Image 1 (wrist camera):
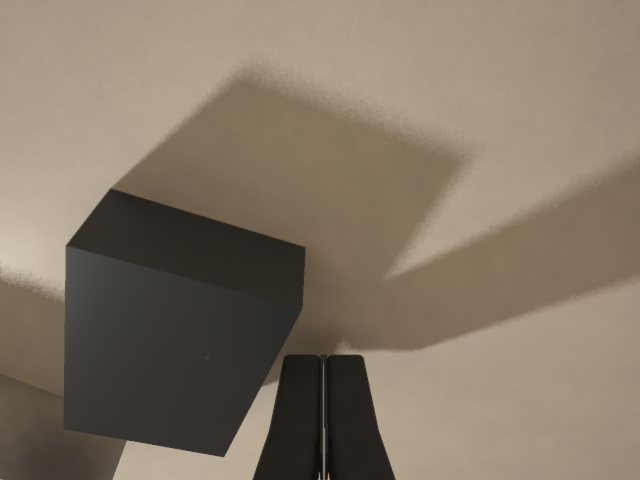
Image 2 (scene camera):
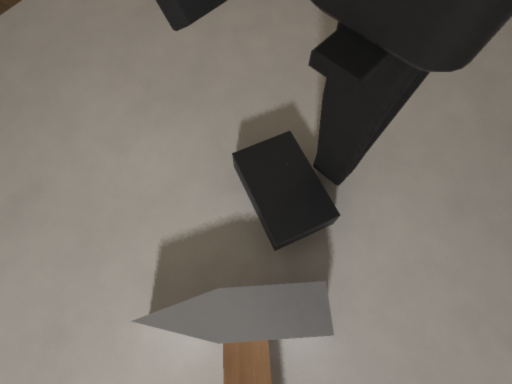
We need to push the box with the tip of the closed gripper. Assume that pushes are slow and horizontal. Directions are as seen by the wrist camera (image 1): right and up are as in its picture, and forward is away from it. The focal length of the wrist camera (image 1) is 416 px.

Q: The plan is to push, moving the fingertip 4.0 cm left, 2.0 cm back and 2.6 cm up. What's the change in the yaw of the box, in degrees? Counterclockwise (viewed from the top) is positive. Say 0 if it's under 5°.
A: 30
